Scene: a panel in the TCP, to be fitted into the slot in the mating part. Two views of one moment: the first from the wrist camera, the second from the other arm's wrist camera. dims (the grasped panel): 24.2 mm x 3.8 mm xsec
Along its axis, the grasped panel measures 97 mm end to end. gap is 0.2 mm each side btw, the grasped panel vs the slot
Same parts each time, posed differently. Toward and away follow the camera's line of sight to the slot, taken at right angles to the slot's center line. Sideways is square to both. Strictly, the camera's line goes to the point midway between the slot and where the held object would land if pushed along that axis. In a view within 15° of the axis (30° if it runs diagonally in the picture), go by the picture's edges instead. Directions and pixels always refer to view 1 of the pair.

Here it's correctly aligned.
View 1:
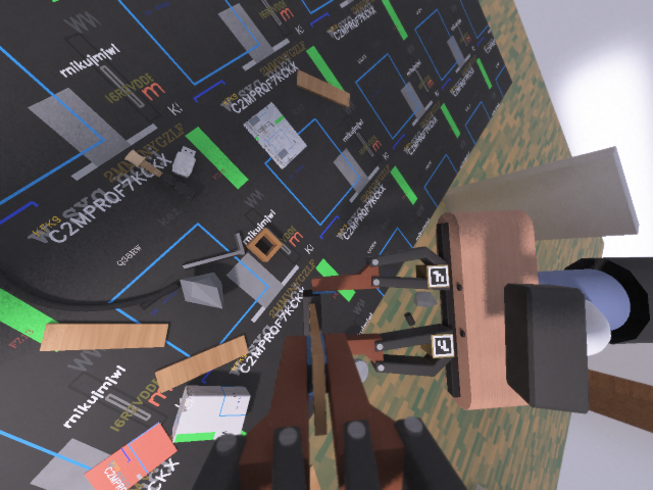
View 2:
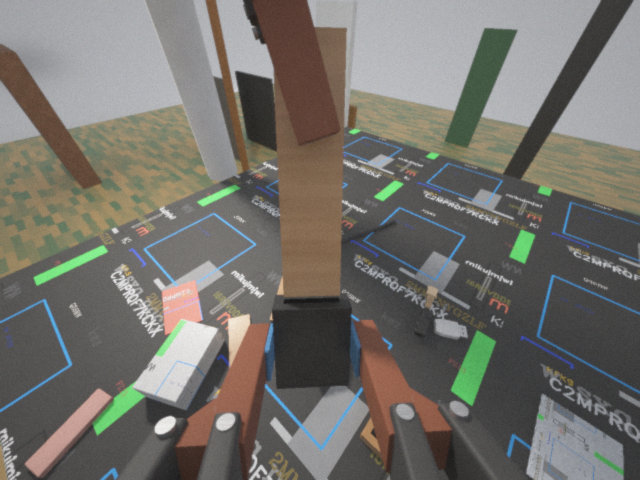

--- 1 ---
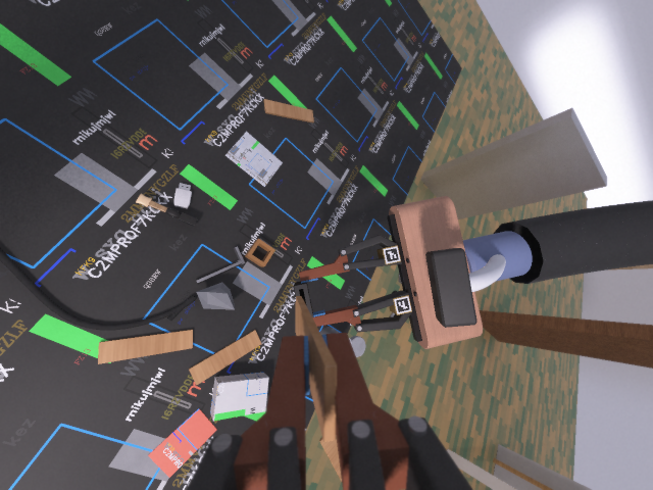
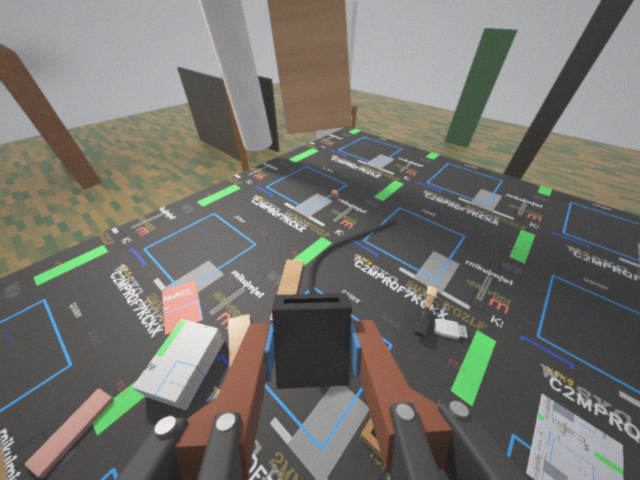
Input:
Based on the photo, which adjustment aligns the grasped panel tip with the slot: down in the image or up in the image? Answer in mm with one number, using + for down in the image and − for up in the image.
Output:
2.9
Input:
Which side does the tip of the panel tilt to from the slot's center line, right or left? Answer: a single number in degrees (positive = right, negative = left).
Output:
-8
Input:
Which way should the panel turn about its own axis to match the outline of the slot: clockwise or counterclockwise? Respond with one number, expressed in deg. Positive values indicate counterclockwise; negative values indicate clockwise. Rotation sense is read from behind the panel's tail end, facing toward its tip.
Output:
12
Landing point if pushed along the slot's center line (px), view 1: (300, 298)
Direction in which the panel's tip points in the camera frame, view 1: [-0.21, -0.03, 0.98]
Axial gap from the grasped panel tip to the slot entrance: 69.7 mm

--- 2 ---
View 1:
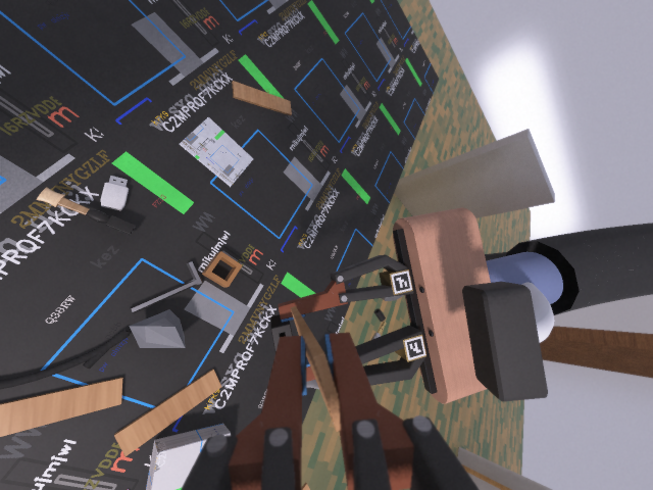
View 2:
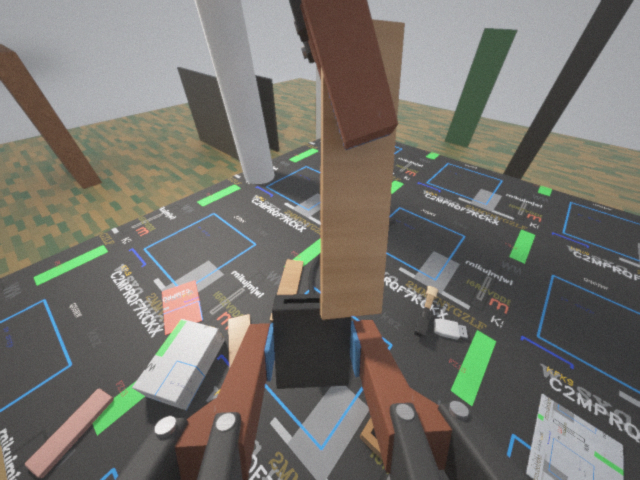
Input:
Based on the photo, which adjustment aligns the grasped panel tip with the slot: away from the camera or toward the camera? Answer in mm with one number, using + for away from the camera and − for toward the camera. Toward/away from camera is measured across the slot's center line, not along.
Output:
14.1
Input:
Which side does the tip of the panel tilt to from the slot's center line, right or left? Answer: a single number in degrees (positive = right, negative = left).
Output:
0
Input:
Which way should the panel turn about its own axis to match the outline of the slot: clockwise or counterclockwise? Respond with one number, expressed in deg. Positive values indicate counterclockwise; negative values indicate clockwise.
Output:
-7
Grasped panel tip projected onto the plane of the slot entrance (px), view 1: (298, 323)
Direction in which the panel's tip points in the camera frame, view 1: [-0.21, 0.08, 0.97]
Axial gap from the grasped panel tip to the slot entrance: 0.2 mm

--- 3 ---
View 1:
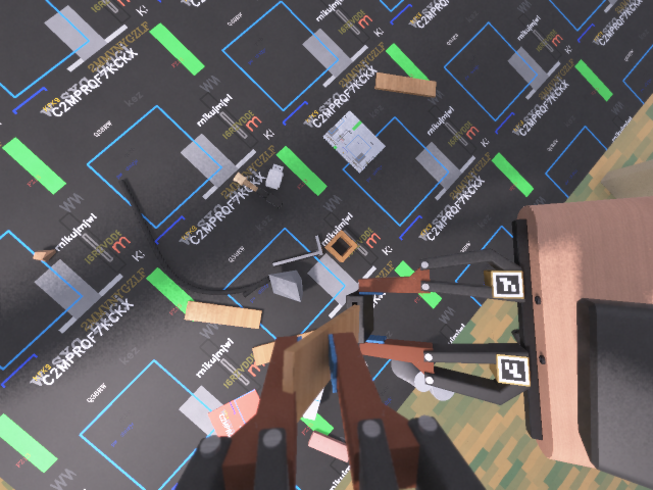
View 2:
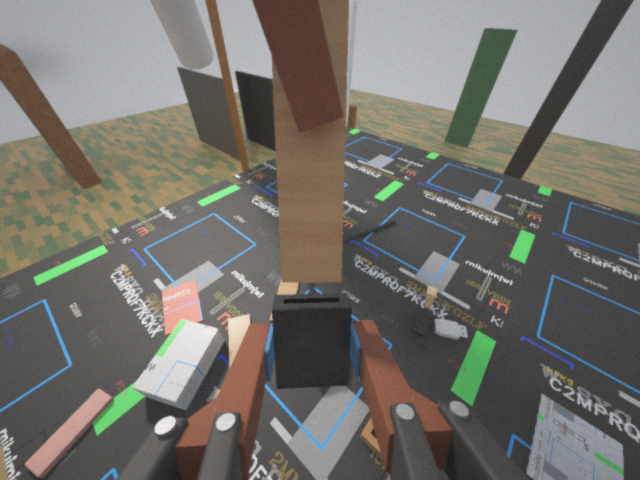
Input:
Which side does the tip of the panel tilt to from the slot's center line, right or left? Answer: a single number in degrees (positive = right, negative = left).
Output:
0
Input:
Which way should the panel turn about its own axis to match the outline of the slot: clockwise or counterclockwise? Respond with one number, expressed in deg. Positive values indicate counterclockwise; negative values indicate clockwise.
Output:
3
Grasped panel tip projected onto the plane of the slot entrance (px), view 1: (360, 319)
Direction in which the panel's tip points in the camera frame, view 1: [0.34, 0.07, 0.94]
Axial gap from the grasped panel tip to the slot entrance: 11.3 mm

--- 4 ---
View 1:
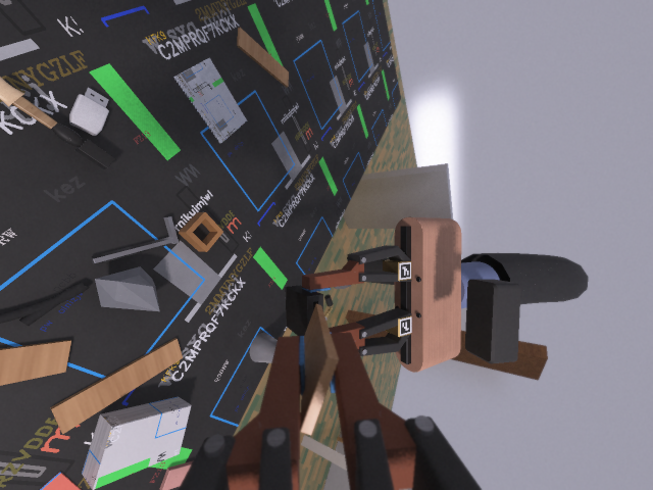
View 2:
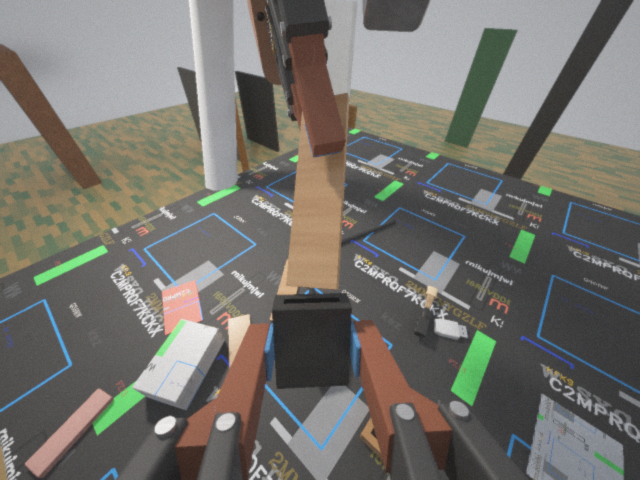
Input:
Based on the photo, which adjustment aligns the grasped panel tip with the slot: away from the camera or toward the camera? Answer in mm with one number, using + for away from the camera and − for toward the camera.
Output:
3.9
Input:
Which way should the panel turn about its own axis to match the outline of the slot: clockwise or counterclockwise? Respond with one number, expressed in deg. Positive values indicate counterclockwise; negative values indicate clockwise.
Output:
23
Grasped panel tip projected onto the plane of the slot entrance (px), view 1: (310, 319)
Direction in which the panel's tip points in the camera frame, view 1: [-0.08, 0.06, 1.00]
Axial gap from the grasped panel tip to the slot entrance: 3.8 mm
